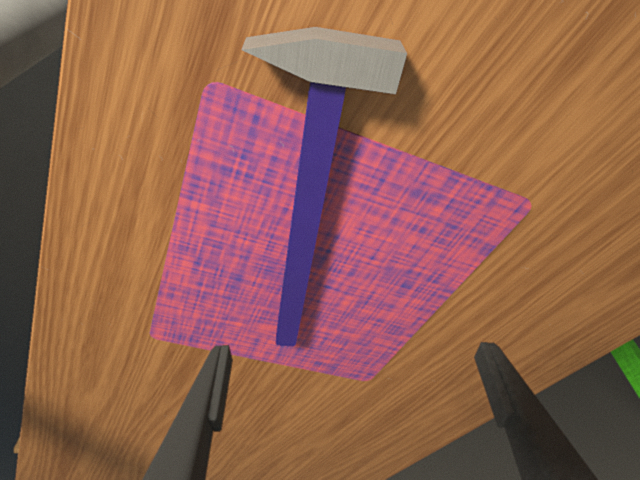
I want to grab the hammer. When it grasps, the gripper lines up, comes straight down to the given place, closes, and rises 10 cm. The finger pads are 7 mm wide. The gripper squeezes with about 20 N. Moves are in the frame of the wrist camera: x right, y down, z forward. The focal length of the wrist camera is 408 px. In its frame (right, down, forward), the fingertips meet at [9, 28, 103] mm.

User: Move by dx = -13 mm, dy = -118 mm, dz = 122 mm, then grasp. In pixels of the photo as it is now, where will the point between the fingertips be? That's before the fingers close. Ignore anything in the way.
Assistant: [311, 77]

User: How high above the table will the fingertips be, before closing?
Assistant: 4 mm

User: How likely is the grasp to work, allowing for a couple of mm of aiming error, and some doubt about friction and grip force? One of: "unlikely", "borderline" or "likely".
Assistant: unlikely
